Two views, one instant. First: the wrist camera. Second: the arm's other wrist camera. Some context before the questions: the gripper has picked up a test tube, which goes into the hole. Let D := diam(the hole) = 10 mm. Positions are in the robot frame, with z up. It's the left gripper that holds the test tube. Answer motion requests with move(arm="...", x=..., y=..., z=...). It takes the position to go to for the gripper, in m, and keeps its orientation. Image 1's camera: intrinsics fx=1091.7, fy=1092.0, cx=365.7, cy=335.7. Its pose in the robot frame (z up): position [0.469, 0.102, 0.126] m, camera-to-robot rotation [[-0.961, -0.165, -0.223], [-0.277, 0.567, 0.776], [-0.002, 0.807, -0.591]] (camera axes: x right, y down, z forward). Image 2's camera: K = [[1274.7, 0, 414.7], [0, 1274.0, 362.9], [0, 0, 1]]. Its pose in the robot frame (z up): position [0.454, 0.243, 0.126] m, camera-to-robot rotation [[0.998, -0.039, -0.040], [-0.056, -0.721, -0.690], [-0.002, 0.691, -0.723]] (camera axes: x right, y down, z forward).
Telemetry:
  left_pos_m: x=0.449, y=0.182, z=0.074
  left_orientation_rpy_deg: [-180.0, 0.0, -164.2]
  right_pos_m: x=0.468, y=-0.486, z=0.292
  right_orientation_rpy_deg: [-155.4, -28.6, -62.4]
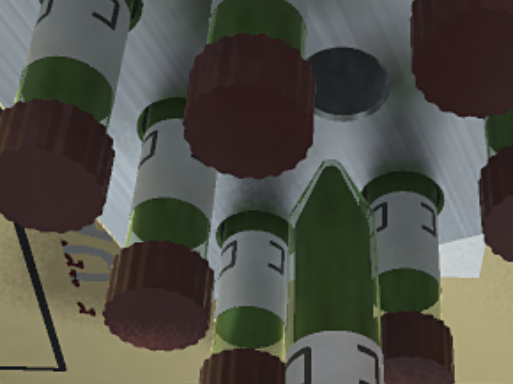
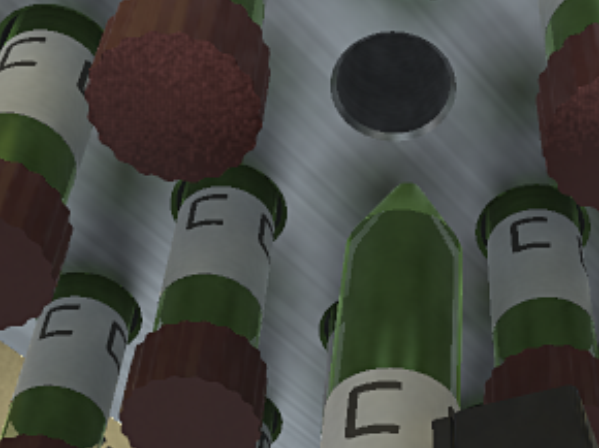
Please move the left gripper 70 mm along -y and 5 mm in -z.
move(arm="left", x=0.449, y=0.112, z=0.069)
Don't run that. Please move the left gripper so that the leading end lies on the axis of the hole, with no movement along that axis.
move(arm="left", x=0.448, y=0.183, z=0.074)
